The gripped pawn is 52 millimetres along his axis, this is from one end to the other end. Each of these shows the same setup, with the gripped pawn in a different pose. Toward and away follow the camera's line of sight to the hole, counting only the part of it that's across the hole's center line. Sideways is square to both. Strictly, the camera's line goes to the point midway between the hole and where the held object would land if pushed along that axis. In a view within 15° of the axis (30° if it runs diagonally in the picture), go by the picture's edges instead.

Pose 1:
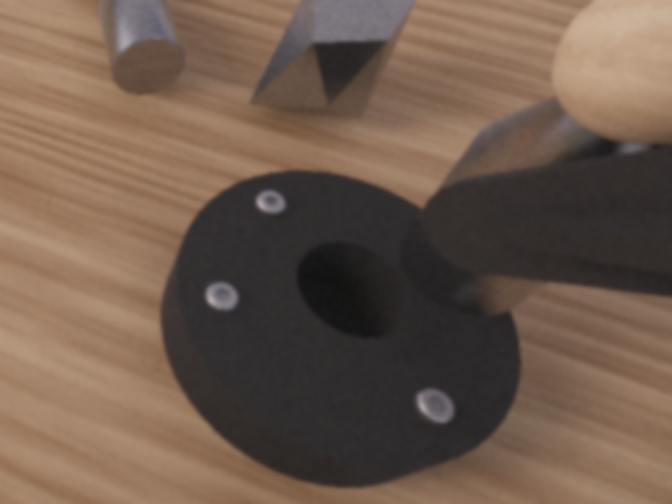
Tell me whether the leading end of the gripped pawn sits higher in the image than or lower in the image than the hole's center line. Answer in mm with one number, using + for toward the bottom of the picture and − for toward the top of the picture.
9

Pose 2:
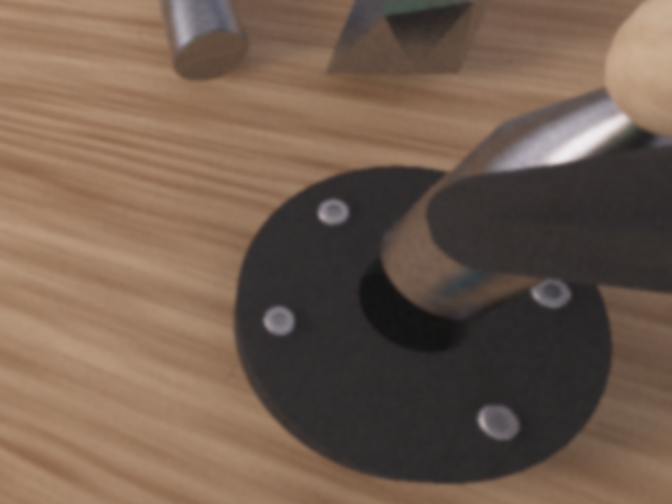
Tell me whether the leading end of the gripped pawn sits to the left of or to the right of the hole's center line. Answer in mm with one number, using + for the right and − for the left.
-1

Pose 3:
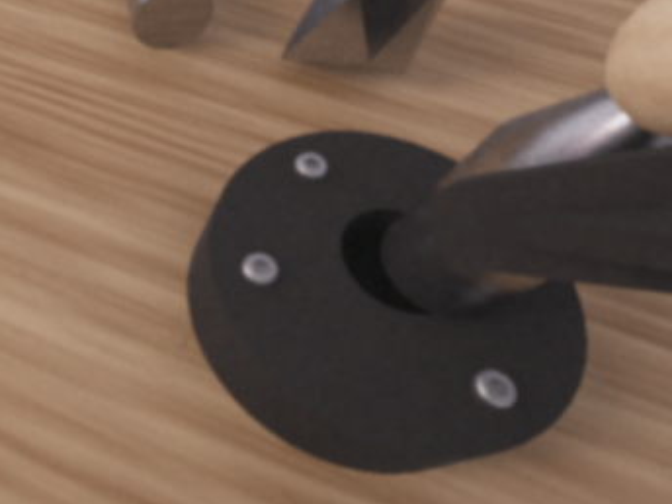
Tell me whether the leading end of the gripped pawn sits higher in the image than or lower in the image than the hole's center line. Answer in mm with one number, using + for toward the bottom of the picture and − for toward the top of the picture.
4

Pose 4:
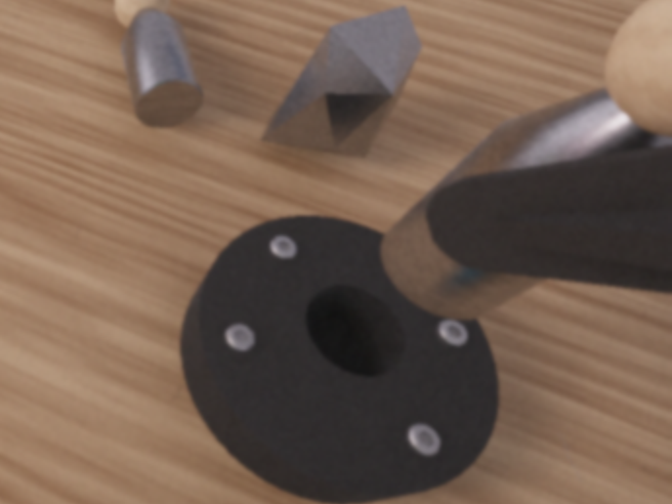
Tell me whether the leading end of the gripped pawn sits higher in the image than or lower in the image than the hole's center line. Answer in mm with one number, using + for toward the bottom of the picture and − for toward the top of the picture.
0

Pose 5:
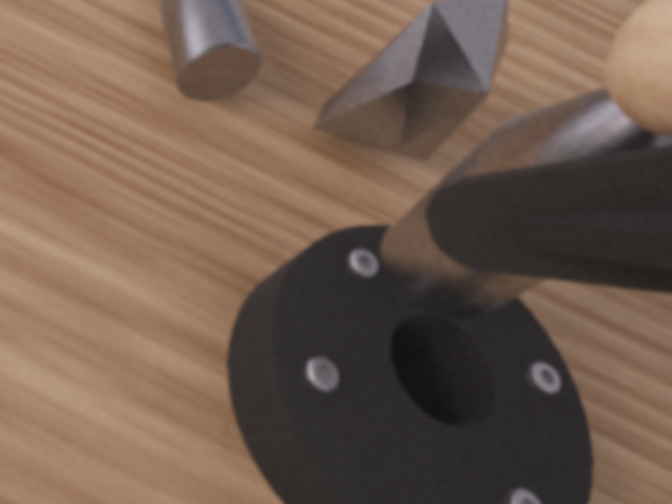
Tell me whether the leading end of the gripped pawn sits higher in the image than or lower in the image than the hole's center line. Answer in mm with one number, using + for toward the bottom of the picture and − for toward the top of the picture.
-15
